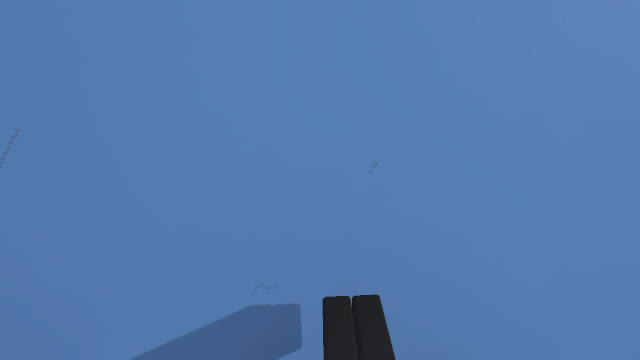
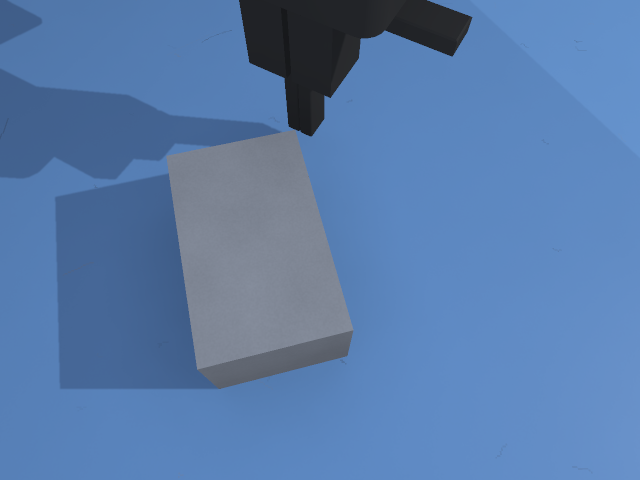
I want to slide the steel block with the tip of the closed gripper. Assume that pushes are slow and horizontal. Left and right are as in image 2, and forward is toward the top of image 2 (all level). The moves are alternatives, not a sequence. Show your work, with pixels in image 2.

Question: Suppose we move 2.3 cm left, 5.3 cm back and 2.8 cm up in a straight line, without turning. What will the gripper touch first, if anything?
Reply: Path of the gripper's tip: [306, 123] to [234, 196]
Height above the table: 1.2 cm to 4.0 cm
After 1.8 cm, a finger hits the steel block at [292, 130].
Answer: The steel block

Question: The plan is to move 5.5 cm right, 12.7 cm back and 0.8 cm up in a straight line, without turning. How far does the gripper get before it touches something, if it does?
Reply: Path of the gripper's tip: [306, 123] to [483, 439]
Height above the table: 1.2 cm to 2.0 cm
Nothing is in the way.
Answer: All the way
